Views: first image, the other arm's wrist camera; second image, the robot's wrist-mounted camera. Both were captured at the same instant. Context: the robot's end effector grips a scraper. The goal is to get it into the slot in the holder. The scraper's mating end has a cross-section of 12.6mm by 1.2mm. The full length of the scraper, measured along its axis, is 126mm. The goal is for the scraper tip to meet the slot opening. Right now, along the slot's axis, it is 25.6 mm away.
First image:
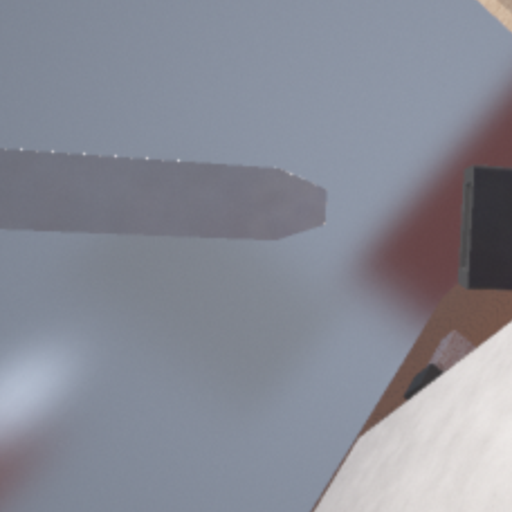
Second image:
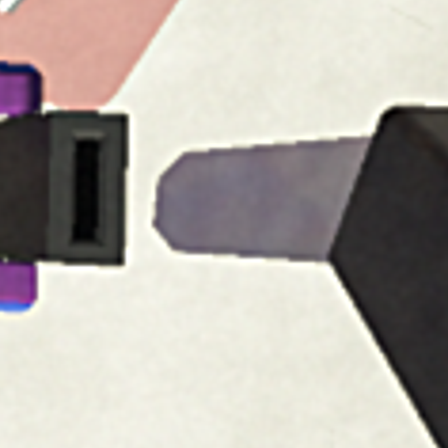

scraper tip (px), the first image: [325, 207]
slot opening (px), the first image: [465, 226]
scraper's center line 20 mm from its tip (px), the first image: [202, 200]
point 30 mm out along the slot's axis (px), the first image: [300, 218]
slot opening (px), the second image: [88, 188]
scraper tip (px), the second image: [156, 202]
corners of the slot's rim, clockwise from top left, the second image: [77, 136], [102, 137], [99, 240], [74, 238]
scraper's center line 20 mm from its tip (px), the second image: [228, 202]
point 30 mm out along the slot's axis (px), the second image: [180, 185]
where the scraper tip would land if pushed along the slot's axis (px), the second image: [80, 202]
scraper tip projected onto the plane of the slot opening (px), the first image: [467, 214]
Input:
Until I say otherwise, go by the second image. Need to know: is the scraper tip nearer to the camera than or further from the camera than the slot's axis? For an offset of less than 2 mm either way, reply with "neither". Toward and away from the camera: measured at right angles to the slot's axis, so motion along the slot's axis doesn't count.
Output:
neither
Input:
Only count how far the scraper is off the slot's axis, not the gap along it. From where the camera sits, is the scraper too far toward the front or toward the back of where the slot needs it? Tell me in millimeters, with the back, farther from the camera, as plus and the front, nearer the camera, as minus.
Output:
-1 mm
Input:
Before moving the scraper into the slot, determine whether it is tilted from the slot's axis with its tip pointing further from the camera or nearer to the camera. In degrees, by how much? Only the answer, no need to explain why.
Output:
1 degree further
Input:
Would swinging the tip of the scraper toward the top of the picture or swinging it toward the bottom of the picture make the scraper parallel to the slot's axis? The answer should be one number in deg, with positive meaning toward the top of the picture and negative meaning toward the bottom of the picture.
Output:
0
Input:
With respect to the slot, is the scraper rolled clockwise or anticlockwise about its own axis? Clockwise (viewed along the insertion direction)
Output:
clockwise
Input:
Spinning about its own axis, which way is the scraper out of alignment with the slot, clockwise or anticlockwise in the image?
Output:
It's out clockwise.
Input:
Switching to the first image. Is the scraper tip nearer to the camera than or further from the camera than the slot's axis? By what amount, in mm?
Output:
1 mm nearer
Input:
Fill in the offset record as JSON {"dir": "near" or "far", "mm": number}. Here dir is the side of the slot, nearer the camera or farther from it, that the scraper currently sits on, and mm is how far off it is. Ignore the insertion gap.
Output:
{"dir": "near", "mm": 1}
